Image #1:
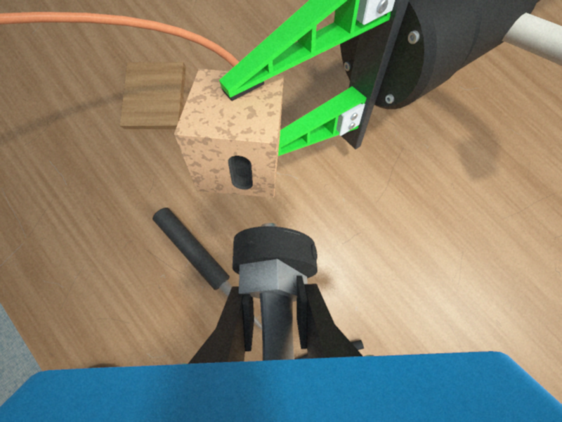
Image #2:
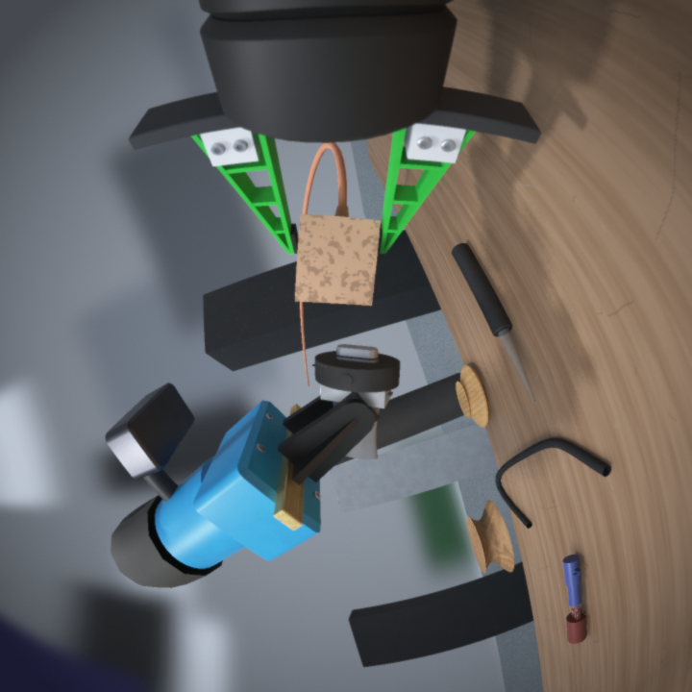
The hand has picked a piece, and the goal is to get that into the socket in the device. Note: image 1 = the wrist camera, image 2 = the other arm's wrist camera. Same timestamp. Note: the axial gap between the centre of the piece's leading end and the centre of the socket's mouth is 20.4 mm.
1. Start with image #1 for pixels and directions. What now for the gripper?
Swing the piece's tail end 6.3 deg left and 3.2 deg towards the camera, pivoting on its tip. Twist it 25.6 deg clockwise, as seen from its tail end. Shift the piece 18 mm left and 9 mm towards the camera. Then slide it straight in.
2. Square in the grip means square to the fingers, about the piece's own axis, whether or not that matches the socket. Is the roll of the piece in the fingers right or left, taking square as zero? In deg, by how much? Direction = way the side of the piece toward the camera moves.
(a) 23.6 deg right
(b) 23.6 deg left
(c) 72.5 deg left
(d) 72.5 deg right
b
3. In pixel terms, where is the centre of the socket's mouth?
x=241, y=174
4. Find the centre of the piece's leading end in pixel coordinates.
x=275, y=231
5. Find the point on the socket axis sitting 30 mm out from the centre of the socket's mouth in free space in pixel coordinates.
x=229, y=238
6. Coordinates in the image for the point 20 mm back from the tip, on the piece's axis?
x=277, y=279
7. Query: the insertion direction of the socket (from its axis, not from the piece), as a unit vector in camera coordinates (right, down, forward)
[0.07, -0.86, 0.50]
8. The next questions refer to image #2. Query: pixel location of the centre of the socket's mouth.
x=335, y=297
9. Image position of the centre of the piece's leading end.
x=357, y=347
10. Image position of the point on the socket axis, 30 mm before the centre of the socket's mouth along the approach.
x=330, y=352
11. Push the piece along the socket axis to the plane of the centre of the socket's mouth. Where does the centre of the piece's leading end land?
x=361, y=305
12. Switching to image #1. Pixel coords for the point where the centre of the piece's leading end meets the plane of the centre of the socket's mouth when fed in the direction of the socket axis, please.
x=279, y=191
